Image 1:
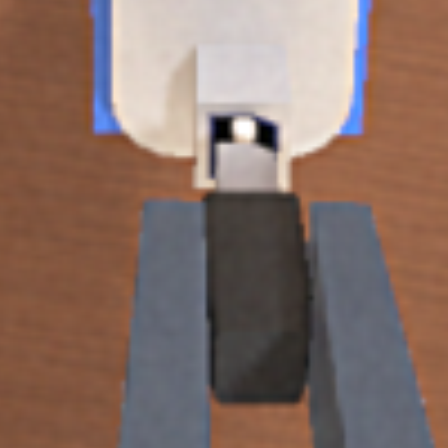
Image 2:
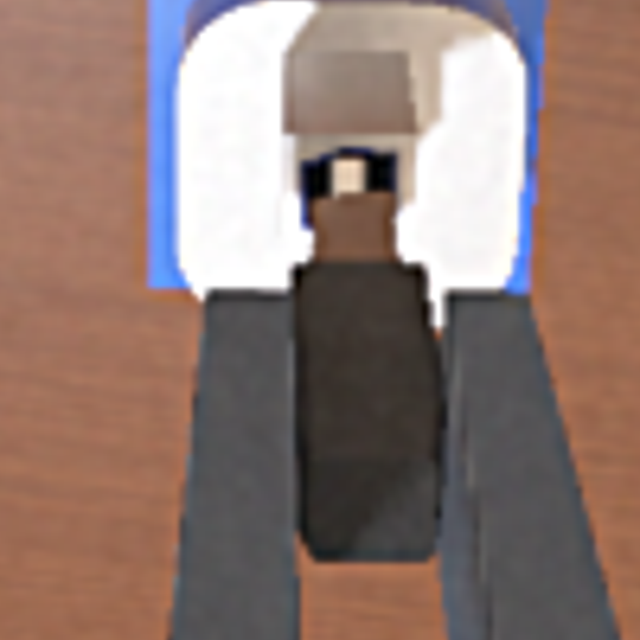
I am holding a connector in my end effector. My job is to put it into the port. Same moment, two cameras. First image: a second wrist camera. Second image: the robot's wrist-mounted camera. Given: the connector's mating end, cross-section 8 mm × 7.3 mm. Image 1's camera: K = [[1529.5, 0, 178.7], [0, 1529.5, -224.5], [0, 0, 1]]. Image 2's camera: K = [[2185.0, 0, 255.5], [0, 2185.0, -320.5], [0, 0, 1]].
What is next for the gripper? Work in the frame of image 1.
It's lined up and straight, so guide it straight in.
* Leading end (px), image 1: [245, 170]
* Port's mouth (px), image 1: [243, 146]
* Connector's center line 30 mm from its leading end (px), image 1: [257, 334]
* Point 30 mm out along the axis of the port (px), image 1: [254, 301]
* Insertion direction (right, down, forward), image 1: [0.00, -0.33, 0.94]
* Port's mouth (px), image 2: [348, 196]
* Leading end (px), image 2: [351, 230]
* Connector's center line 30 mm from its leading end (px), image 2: [368, 462]
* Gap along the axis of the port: 5.3 mm
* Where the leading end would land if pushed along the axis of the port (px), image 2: [348, 196]
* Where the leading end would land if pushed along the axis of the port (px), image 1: [243, 146]

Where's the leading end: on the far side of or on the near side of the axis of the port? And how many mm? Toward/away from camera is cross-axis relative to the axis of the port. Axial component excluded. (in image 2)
0.0 mm
